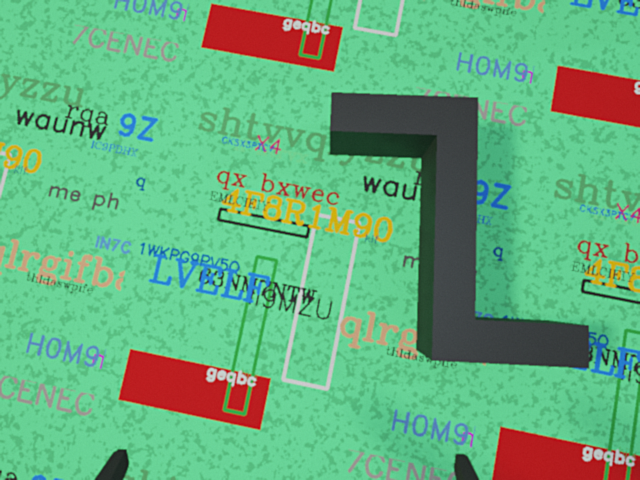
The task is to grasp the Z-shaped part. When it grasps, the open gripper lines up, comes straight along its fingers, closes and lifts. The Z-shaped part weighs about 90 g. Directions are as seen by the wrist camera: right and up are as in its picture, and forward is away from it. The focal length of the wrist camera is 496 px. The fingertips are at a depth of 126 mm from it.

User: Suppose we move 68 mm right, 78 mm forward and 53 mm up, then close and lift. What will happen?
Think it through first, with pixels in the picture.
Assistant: Open fingertips: (365, 246) and (567, 247)
Their height above the table: 17 mm
Way in: clear.
The fingers overlap it by 22 mm from their tips.
Width at the pads: 15 mm
Once gripped, the pads press on it head-on.
Weight: about 90 g
Center of mass: (445, 231)
The pads can hold that.
Answer: It's held firmly, and lifts cleanly.
